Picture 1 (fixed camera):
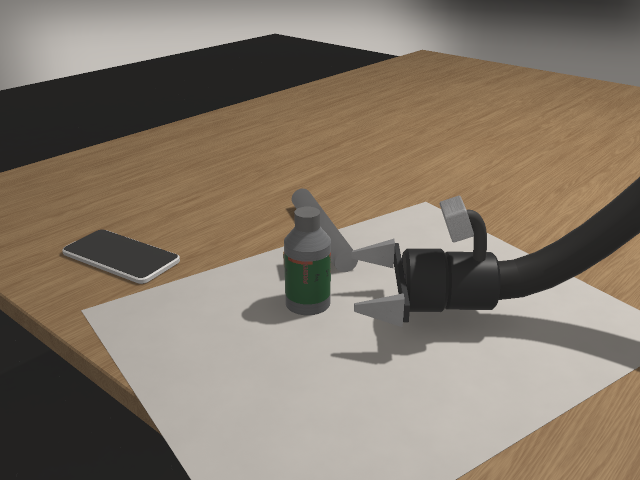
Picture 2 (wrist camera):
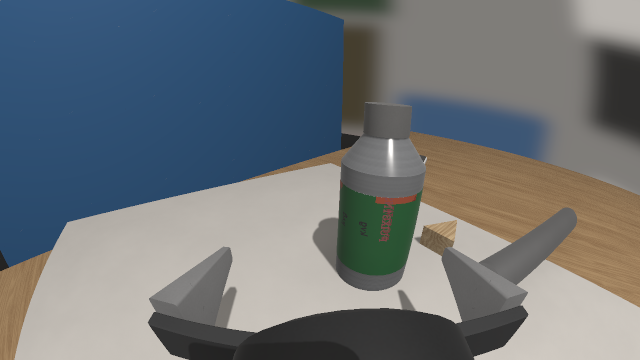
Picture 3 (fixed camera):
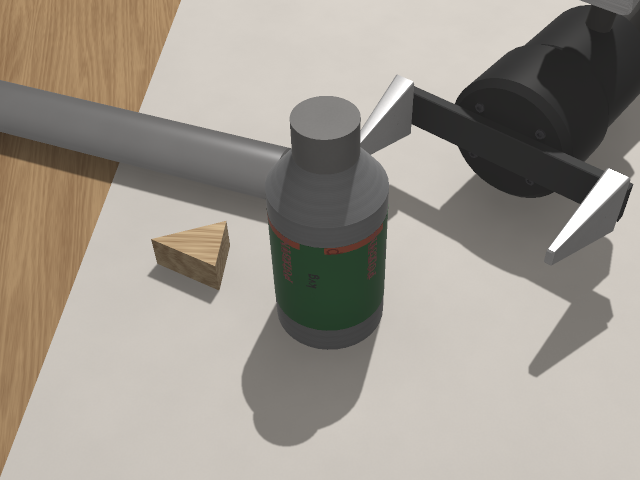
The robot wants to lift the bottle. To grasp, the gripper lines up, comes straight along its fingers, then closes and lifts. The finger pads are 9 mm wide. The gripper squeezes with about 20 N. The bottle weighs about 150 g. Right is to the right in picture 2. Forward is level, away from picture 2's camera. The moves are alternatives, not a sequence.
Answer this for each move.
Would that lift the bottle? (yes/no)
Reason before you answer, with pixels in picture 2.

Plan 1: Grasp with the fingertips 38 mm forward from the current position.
Open fingertips: (250, 216) and (419, 217)
Their height above the table: 50 mm
Way in: clear.
The fingers overlap it by 14 mm from their tips.
They meet a corner or a slope.
That's too steep for friction to hold.
Answer: no

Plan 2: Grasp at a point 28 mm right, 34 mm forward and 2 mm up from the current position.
Open fingertips: (294, 216) and (459, 215)
Their height above the table: 53 mm
Way in: clear.
The fingers overlap it by 11 mm from their tips.
They meet a corner or a slope.
That's too steep for friction to hold.
Answer: no
